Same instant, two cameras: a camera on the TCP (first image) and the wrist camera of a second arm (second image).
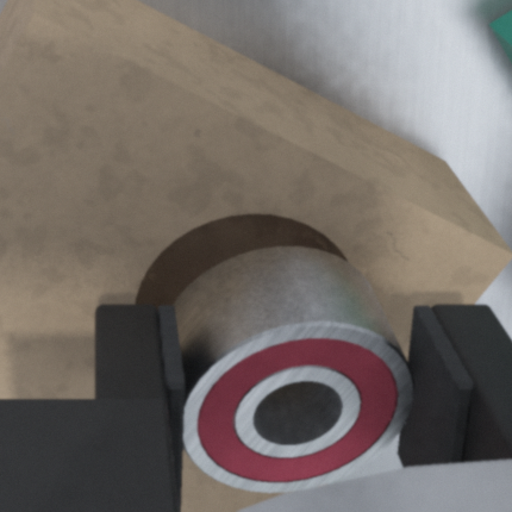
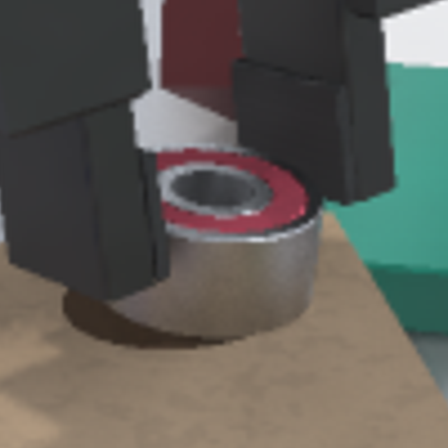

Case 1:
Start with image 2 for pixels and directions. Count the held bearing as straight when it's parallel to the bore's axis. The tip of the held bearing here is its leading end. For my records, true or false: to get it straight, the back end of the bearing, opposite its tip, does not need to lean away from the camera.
False
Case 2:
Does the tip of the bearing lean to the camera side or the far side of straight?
It leans to the far side, by 3°.
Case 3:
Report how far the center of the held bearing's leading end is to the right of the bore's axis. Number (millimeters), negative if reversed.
3.0
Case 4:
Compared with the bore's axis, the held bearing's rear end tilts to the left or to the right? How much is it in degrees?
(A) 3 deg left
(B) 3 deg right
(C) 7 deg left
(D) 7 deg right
D
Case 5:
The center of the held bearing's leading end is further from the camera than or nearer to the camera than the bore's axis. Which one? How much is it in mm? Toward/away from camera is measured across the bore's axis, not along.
0.2 mm further
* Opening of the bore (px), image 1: (246, 311)
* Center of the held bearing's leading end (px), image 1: (270, 332)
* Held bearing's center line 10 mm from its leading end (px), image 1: (293, 400)
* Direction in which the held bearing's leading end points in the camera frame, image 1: [-0.10, -0.50, 0.86]
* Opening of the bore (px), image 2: (176, 299)
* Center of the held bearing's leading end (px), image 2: (203, 283)
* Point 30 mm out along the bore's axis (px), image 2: (166, 45)
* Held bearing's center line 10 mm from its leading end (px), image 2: (211, 203)
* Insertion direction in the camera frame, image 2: [-0.03, 0.91, 0.41]
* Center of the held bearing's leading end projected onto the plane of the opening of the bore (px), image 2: (203, 297)
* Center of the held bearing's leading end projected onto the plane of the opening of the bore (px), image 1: (266, 323)
